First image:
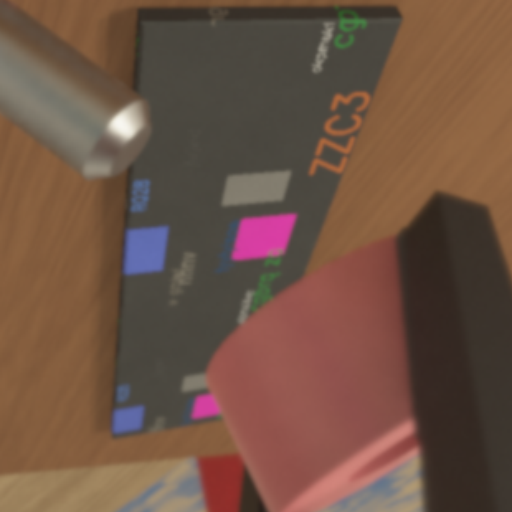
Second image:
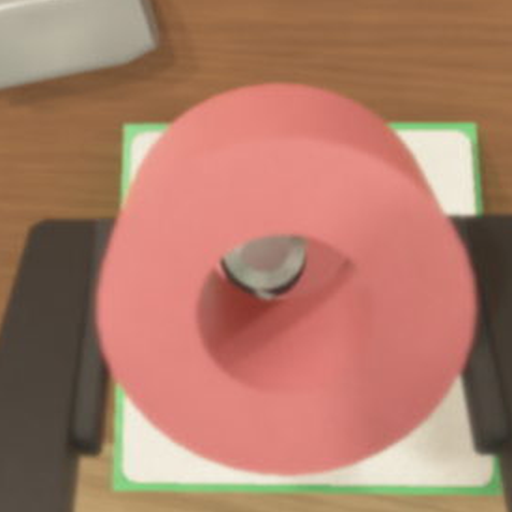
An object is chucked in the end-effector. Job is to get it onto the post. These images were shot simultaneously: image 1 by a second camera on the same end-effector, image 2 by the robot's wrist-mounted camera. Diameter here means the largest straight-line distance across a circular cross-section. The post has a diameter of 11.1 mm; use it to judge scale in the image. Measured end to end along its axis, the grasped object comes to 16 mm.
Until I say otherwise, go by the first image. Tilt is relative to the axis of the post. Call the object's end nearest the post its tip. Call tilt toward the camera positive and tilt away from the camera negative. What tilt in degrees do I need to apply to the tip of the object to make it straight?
+20°
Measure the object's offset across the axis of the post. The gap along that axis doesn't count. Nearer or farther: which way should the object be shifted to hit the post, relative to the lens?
Nearer
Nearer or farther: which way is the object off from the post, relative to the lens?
Farther
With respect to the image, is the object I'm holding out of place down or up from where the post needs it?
down
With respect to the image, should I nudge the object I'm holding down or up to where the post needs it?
up
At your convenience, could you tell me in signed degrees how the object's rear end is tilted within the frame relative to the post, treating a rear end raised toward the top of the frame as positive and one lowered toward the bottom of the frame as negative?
-21°
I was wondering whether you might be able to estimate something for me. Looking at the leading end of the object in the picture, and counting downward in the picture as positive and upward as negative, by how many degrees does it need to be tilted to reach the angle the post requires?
+21°
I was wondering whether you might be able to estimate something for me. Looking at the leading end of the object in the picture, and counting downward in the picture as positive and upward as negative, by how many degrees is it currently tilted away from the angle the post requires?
-21°
